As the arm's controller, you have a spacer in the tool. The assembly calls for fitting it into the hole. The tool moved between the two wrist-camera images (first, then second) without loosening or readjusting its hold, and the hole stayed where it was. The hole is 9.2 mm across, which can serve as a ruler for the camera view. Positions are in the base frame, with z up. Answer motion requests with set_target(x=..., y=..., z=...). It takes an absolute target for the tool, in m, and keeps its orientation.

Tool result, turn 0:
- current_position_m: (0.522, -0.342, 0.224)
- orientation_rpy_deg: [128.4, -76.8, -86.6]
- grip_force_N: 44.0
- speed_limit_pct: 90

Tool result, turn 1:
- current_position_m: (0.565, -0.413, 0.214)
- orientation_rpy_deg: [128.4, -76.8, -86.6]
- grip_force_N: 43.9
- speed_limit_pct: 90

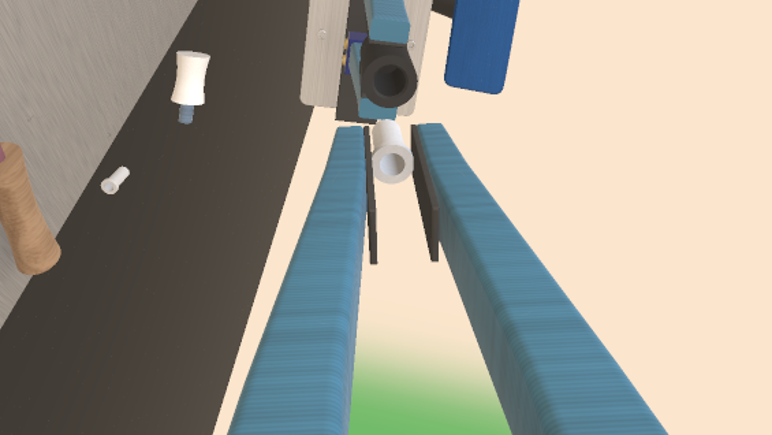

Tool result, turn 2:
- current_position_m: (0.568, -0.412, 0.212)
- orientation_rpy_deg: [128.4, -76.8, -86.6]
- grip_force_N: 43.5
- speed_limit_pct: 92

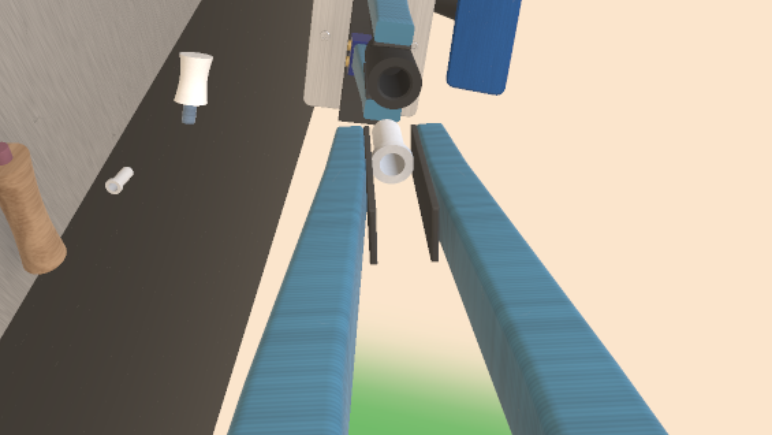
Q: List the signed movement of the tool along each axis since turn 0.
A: (0.046, -0.070, -0.012)
